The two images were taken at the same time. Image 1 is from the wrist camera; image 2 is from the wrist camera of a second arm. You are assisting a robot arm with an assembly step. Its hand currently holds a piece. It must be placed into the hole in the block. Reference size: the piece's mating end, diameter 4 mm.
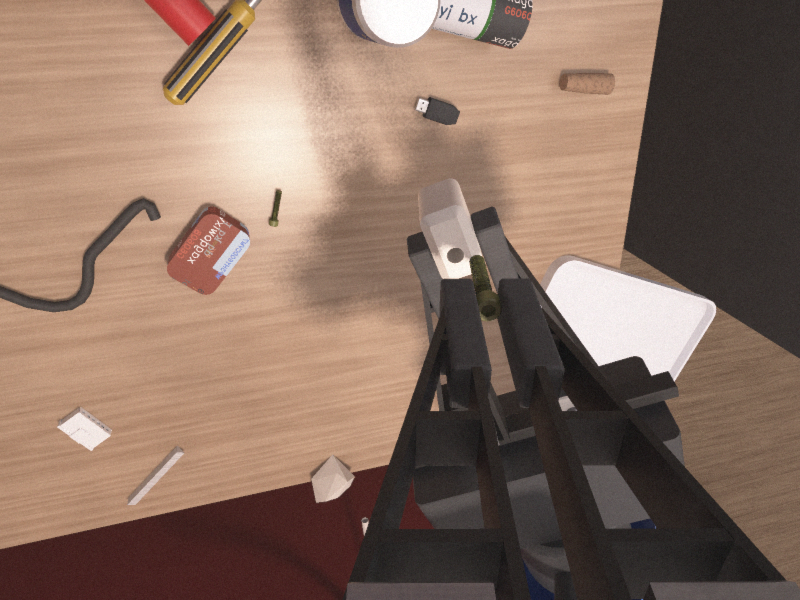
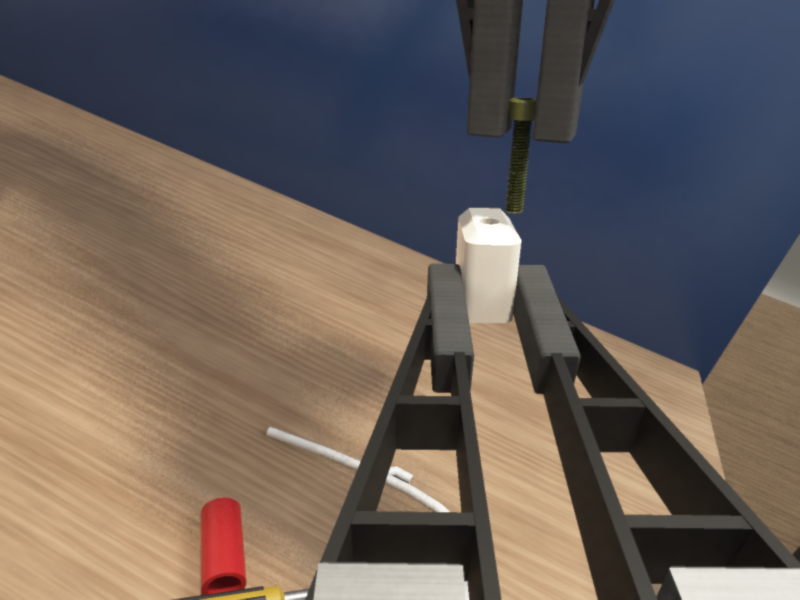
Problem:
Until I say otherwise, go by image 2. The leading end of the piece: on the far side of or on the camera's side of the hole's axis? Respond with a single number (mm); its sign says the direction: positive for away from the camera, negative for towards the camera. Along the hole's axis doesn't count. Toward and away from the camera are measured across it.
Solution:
-1
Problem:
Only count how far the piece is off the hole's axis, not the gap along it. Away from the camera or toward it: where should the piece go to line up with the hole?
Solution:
Away from it
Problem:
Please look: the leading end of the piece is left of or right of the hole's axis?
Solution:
Right
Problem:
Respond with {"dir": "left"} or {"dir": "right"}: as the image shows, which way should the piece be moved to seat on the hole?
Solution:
{"dir": "left"}
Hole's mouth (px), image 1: (455, 255)
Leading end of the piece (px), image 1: (476, 261)
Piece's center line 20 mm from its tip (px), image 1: (486, 303)
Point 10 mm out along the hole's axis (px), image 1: (458, 274)
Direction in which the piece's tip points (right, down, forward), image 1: [0.00, -0.53, 0.85]
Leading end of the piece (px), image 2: (513, 211)
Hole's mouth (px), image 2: (489, 221)
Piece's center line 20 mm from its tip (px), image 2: (523, 115)
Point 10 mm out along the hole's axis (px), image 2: (493, 177)
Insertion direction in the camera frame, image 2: [-0.01, 0.90, 0.43]
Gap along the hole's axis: 3 mm
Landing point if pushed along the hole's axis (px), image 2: (512, 224)
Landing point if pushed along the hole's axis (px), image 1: (475, 255)
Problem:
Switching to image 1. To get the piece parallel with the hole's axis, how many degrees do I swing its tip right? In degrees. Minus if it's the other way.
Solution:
0.0
